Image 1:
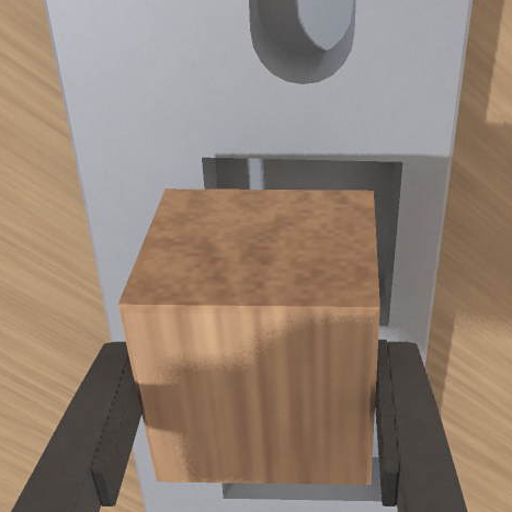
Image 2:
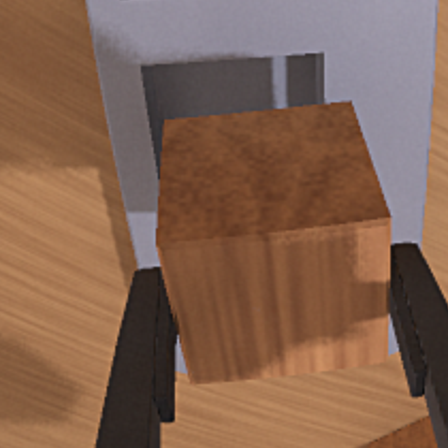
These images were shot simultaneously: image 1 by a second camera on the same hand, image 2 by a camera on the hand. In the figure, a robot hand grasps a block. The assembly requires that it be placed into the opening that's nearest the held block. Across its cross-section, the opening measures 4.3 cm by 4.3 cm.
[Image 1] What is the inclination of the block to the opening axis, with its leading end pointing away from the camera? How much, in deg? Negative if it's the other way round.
-1

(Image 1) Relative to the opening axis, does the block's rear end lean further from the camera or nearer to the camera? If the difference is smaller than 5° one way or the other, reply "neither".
neither

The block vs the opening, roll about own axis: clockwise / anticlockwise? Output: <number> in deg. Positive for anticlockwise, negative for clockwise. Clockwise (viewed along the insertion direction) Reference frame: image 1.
+1

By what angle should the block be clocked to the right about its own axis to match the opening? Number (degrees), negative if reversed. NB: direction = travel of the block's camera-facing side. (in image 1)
+1

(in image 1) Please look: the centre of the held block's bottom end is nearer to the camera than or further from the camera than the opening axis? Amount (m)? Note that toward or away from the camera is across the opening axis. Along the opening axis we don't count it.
nearer, 0.0021 m

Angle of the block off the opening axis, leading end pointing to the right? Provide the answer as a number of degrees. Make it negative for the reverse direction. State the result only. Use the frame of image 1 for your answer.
+1

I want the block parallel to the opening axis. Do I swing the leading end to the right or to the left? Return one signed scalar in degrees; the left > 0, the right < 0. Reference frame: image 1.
+1
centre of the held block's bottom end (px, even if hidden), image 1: (274, 275)
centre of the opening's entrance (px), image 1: (302, 248)
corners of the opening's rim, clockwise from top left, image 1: (201, 157), (403, 162), (388, 326), (216, 322)
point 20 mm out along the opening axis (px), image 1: (299, 295)
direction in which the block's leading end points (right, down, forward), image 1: [0.02, -0.64, 0.77]
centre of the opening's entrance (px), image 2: (238, 135)
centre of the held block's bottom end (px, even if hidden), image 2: (265, 182)
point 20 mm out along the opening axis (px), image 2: (241, 185)
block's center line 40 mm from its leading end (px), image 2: (282, 309)
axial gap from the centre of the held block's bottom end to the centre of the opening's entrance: 0.0163 m
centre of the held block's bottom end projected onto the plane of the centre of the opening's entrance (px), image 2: (261, 141)
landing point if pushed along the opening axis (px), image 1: (278, 238)

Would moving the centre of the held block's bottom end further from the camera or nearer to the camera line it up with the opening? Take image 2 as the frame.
nearer

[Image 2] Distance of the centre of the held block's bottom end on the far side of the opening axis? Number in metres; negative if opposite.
+0.0025

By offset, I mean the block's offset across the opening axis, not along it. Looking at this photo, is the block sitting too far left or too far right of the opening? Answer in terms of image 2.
It's sitting too far right.

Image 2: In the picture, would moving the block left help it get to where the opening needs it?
Yes
